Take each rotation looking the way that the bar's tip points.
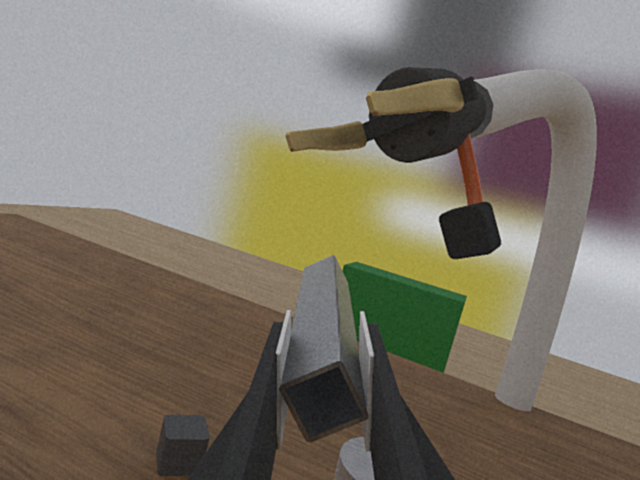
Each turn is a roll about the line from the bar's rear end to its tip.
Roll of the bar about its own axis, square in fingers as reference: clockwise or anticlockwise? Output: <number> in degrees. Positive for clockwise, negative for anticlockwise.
-26
